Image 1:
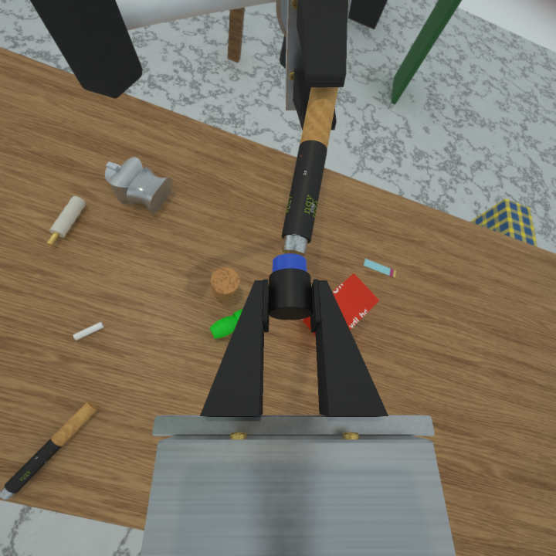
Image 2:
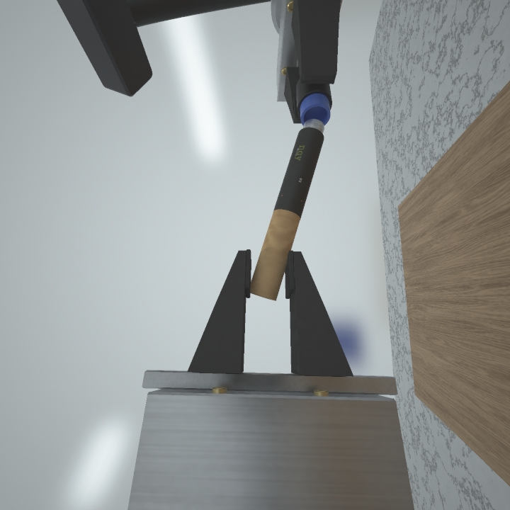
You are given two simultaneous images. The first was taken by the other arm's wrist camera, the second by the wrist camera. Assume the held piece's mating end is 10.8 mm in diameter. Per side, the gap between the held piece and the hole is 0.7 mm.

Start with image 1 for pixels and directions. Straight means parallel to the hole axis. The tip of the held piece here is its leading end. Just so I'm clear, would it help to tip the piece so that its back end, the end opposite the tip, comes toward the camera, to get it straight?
No
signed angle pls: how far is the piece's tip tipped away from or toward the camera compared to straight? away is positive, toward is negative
+16°
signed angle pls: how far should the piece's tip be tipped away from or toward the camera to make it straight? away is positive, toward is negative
-16°
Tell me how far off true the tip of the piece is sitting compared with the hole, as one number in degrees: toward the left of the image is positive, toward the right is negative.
12°
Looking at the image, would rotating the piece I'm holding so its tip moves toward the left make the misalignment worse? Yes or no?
Yes
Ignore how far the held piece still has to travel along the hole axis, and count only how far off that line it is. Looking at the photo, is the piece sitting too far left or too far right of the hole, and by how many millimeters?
Too far right, 1.9 mm
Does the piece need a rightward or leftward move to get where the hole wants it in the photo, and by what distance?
Leftward, 1.9 mm
